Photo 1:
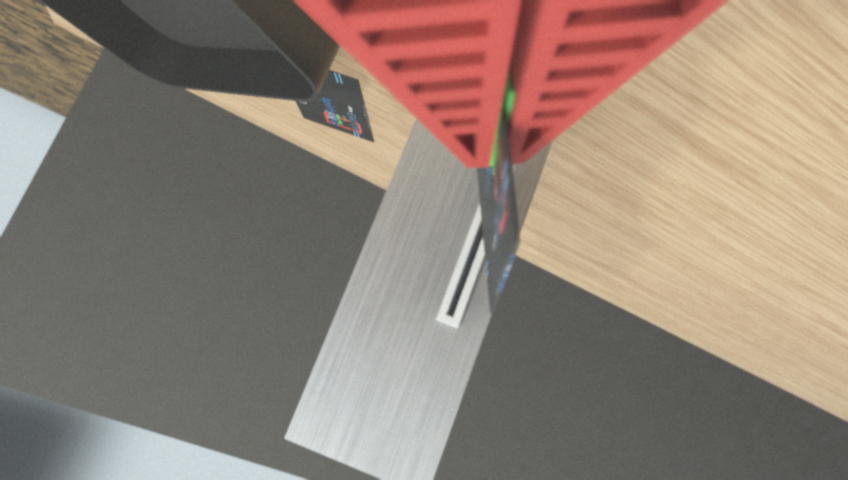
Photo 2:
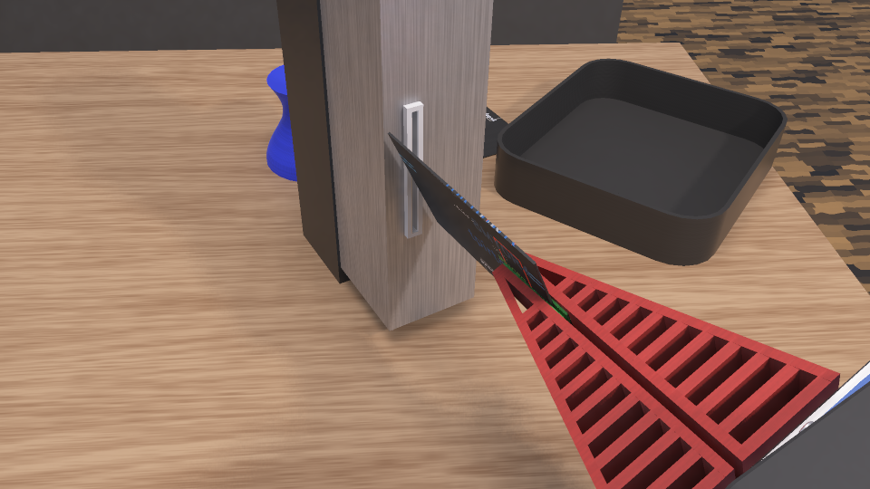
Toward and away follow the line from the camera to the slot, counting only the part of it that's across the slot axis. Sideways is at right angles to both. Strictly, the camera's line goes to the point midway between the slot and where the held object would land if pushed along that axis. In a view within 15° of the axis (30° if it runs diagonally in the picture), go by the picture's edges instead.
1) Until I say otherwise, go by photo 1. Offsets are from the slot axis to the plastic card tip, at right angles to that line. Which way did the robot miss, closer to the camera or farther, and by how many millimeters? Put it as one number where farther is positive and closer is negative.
+1.6 mm

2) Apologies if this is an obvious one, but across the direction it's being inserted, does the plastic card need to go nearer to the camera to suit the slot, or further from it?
nearer

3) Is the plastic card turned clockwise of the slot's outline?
No.

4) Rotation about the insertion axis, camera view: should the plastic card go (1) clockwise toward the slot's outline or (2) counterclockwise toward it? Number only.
1

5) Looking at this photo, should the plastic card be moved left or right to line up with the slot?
It should be moved left.

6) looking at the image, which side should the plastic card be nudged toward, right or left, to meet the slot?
left

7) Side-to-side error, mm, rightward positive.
0.7 mm
